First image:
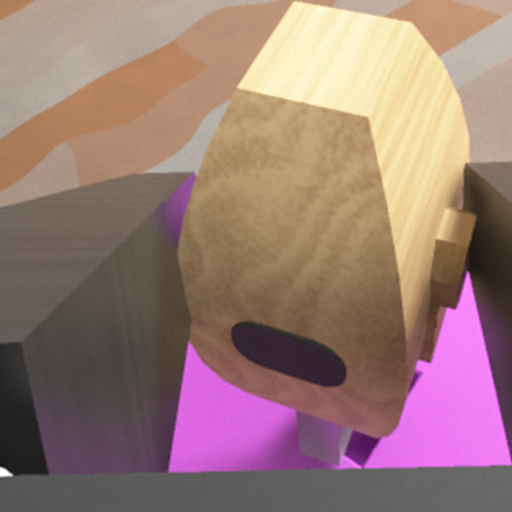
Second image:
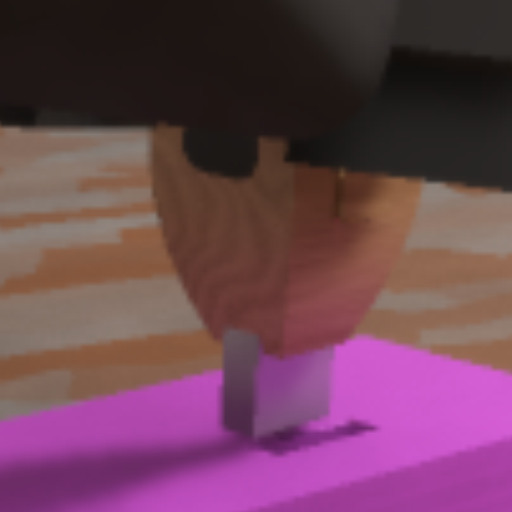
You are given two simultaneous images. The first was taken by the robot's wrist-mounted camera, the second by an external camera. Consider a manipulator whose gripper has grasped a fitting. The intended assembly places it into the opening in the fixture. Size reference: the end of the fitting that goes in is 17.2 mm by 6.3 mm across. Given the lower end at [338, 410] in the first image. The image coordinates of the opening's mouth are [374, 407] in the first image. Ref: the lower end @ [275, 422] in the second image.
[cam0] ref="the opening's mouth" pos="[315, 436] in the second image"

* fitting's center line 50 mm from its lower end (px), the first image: [332, 206]
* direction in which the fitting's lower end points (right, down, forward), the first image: [0.04, 0.72, 0.69]
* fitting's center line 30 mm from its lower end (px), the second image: [286, 220]
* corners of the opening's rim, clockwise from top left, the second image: [251, 445], [350, 419], [377, 428], [278, 454]
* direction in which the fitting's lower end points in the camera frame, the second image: [-0.10, 0.96, 0.28]
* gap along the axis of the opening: 2 mm
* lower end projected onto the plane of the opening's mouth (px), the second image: [276, 438]
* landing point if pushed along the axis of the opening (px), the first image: [340, 417]
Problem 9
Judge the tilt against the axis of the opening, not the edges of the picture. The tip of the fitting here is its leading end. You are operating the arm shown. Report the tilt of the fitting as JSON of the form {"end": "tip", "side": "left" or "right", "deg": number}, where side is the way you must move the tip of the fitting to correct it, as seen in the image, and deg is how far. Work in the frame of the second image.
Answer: {"end": "tip", "side": "right", "deg": 7}
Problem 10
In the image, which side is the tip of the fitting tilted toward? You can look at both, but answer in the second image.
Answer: Left
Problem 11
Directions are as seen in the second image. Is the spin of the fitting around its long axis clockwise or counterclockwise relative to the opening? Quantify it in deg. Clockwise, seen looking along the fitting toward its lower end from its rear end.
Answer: counterclockwise, 16°
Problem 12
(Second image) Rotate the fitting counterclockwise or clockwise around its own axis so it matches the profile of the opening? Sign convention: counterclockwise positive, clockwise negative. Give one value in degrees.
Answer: -16
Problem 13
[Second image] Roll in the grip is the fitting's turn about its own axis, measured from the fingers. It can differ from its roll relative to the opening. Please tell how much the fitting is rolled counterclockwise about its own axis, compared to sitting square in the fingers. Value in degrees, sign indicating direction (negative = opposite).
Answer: -21
